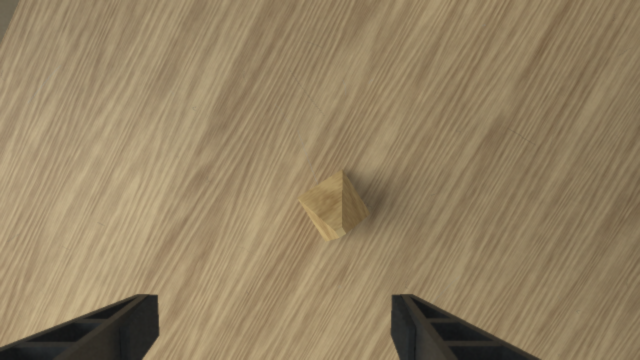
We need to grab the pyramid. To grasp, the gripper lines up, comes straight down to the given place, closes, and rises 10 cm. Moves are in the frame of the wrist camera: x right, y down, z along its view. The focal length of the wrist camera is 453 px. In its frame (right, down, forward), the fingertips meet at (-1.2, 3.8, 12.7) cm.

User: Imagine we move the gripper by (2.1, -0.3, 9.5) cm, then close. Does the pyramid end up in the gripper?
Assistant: No

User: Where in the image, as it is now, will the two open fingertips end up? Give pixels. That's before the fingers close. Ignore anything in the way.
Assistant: (270, 249) and (402, 250)

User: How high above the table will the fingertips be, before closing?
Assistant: 4.1 cm

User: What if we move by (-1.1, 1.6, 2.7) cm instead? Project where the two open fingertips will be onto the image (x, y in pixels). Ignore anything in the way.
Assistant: (155, 337) and (346, 336)

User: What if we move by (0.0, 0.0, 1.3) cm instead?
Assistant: (174, 301) and (384, 301)

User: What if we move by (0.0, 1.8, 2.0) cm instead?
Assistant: (180, 350) and (381, 350)

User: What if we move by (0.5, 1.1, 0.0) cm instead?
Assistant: (176, 352) and (407, 352)

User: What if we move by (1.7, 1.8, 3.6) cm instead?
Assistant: (242, 335) and (423, 334)

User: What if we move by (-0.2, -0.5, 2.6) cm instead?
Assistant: (179, 277) and (371, 277)

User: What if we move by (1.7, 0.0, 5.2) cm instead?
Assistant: (249, 275) and (414, 275)

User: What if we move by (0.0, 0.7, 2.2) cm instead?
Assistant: (182, 316) and (380, 316)
